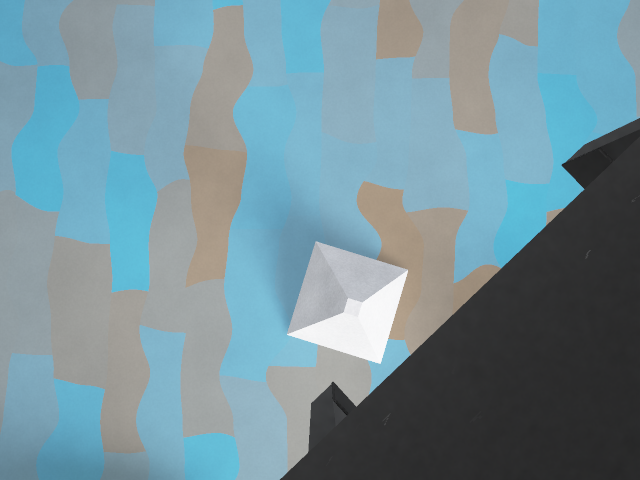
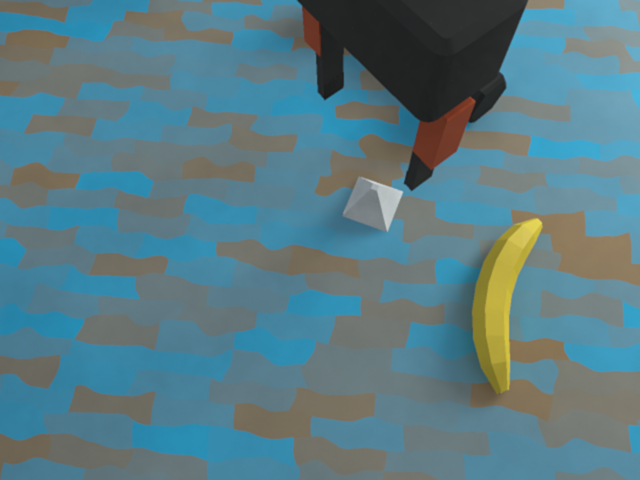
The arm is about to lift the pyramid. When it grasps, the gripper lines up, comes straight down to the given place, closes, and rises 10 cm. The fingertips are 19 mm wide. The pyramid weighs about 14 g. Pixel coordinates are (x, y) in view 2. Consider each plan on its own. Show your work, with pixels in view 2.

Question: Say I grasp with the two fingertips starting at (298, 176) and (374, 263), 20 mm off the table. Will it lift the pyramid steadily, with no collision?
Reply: Way in: clear.
Between the pads: nothing. They close 18 mm to the side of it.
Answer: No

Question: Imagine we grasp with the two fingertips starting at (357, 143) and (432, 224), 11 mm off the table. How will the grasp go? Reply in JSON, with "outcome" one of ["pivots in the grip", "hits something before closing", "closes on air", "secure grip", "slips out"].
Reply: Way in: clear.
The fingers overlap it by 7 mm from their tips.
They meet a corner or a slope.
That's too steep for friction to hold.
Answer: {"outcome": "slips out"}
